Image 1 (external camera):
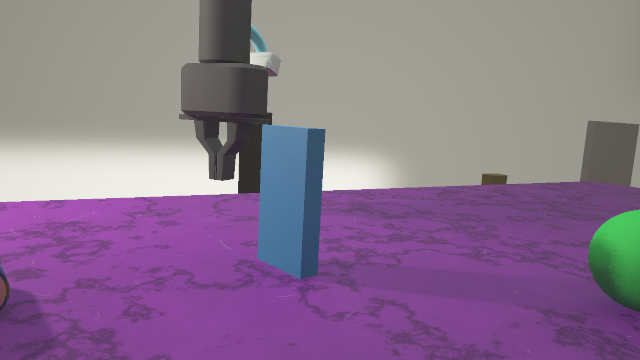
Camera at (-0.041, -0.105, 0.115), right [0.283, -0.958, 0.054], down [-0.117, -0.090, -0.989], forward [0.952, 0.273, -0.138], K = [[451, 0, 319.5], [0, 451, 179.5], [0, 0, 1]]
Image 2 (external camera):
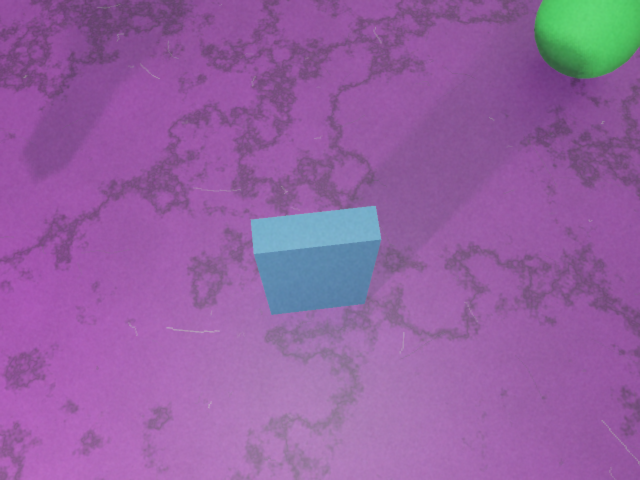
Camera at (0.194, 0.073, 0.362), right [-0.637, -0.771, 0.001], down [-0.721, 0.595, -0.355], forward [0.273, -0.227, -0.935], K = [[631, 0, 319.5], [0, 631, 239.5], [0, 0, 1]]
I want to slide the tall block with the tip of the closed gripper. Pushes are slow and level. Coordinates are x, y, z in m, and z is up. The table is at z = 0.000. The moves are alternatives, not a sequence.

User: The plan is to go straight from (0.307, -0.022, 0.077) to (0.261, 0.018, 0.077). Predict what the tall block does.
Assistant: It starts to tip over.

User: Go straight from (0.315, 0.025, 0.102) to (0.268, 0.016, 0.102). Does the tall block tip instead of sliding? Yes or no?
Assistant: Yes
